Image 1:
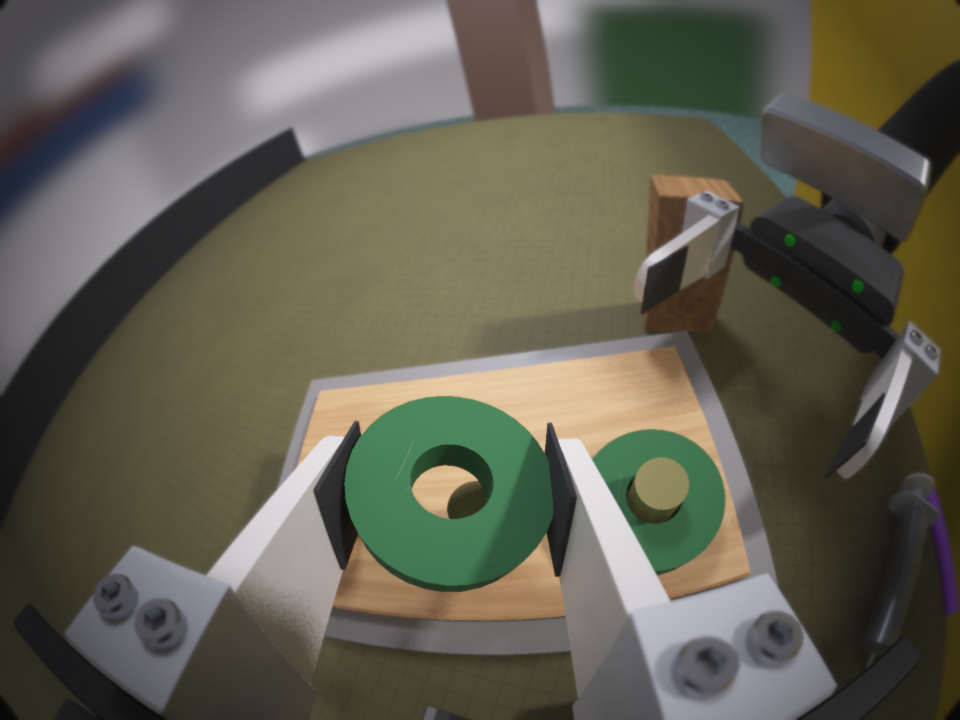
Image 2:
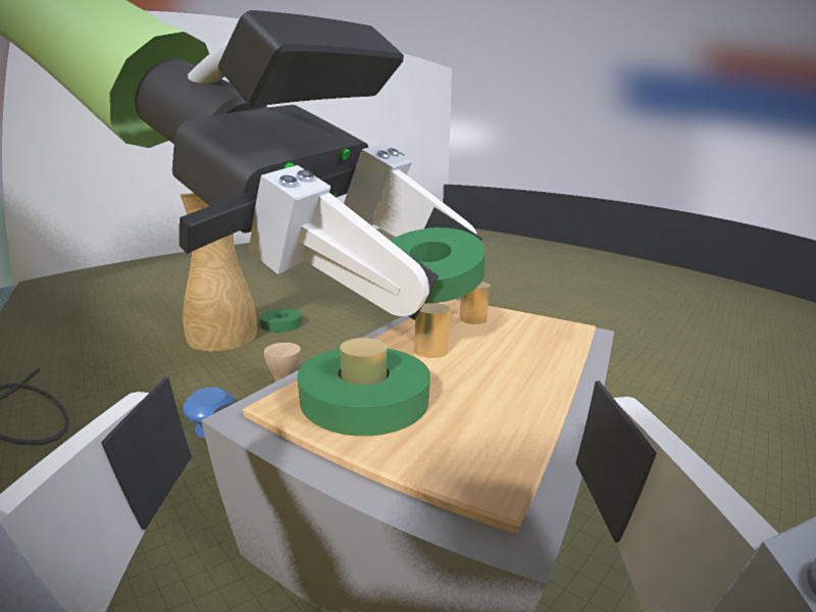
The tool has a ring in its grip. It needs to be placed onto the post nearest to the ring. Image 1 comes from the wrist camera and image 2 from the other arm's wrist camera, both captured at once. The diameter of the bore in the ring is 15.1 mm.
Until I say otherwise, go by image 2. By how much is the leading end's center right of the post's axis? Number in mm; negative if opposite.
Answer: -1.0
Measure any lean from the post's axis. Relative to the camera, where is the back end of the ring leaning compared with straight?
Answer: Toward the camera
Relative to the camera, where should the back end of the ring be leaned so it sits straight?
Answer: Away from the camera
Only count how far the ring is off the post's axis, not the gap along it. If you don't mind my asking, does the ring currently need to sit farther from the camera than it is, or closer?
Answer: closer
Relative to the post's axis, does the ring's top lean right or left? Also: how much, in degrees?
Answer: 7° left
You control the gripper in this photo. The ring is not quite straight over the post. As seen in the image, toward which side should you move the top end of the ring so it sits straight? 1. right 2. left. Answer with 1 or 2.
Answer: 1
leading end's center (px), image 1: [448, 498]
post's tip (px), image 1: [474, 506]
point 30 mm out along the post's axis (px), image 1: [435, 447]
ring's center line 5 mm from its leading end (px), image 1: [450, 488]
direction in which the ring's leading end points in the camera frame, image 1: [-0.16, 0.70, 0.70]
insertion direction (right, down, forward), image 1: [0.20, 0.67, 0.71]
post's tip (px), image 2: [433, 308]
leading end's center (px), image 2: [432, 272]
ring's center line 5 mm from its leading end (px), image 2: [431, 261]
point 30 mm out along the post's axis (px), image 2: [437, 226]
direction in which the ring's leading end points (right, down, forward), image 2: [0.11, 0.80, 0.59]
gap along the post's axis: 12.4 mm
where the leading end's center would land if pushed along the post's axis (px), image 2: [431, 305]
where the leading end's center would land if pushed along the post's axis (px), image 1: [462, 516]
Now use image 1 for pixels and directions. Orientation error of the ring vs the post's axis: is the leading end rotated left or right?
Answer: left
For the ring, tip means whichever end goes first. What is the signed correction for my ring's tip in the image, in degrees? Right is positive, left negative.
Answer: 20°
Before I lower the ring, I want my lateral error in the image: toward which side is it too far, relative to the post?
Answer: The left.
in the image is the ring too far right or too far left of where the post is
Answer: too far left
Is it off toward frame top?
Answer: No
